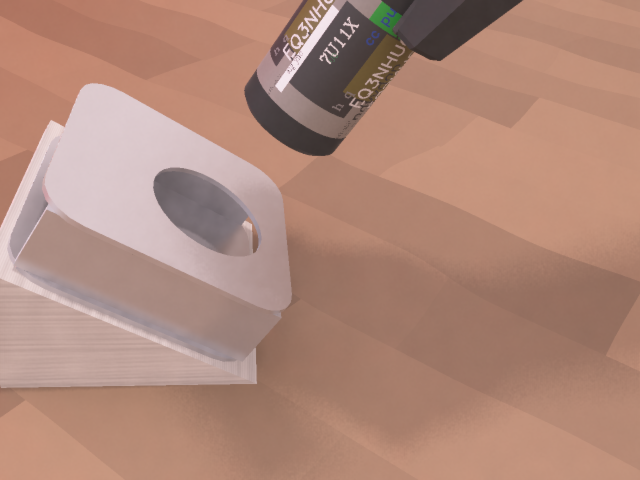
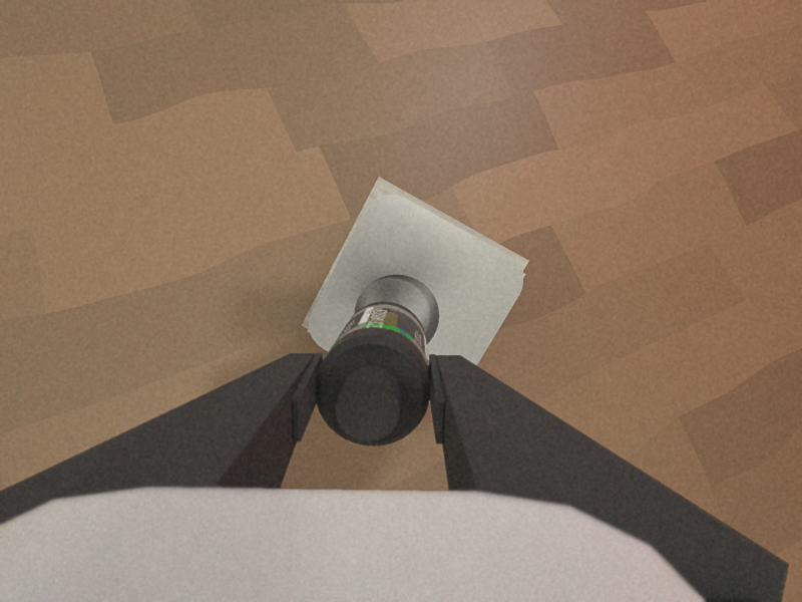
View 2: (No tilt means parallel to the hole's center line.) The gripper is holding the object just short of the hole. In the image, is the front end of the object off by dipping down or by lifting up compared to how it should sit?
down

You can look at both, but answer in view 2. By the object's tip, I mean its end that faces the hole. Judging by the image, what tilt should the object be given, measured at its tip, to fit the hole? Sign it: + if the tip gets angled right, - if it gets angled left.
-2°

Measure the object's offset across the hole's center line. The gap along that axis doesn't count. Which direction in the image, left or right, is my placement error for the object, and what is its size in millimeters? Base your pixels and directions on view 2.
Left, 4.2 mm

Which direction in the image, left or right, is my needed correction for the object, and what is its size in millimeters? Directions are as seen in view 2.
Right, 4.2 mm

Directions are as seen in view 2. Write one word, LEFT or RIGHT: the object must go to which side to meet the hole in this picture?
RIGHT
